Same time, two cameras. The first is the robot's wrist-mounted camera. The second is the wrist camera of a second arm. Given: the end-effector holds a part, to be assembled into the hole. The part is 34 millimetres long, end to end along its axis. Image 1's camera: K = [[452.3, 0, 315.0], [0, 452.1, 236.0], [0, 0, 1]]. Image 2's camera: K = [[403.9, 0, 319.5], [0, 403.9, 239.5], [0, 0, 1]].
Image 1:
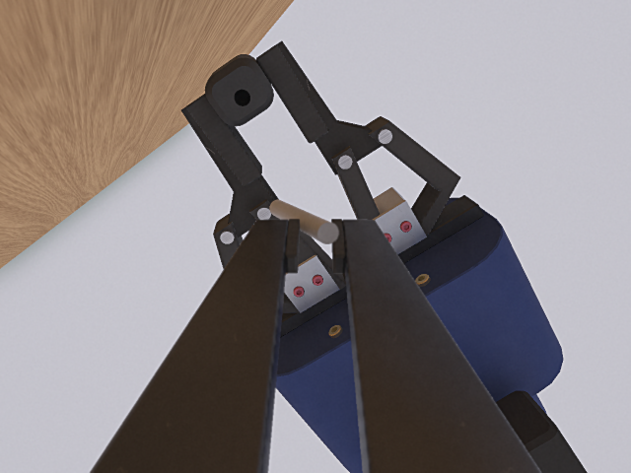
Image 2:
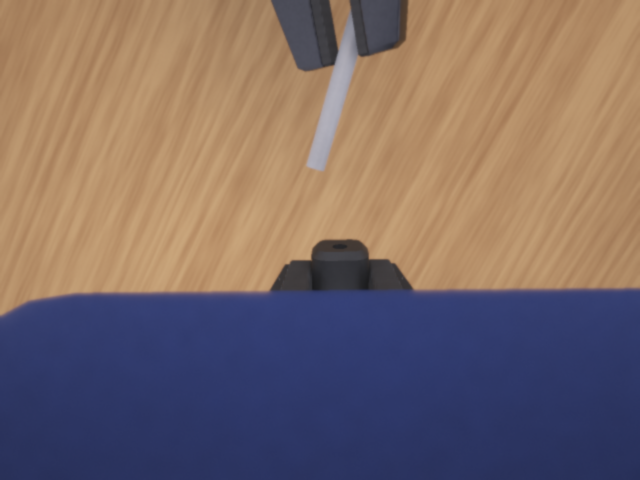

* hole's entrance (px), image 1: (242, 97)
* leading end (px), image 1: (277, 207)
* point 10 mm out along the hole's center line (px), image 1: (242, 103)
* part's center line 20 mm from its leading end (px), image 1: (303, 220)
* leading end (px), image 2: (315, 168)
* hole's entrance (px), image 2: (339, 246)
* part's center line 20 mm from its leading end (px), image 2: (340, 81)
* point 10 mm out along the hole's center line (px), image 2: (339, 215)
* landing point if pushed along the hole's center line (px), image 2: (318, 277)
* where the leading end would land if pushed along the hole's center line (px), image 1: (272, 175)
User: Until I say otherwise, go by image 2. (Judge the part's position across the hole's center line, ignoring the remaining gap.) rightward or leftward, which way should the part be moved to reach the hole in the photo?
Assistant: rightward
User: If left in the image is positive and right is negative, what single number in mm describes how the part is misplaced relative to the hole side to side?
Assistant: +6.3 mm
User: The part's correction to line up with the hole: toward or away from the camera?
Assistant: Away
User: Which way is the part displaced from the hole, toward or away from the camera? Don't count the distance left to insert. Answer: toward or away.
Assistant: toward
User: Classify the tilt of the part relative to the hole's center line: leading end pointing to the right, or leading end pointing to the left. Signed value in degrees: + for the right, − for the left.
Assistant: -18
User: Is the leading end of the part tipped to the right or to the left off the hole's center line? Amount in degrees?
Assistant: 18° left
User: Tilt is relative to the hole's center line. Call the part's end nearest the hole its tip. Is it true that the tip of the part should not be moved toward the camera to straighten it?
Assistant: Yes
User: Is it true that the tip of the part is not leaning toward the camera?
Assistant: No
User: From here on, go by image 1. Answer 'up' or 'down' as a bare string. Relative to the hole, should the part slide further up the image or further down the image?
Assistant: up
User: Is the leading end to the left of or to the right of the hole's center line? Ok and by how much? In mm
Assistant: 7.7 mm right
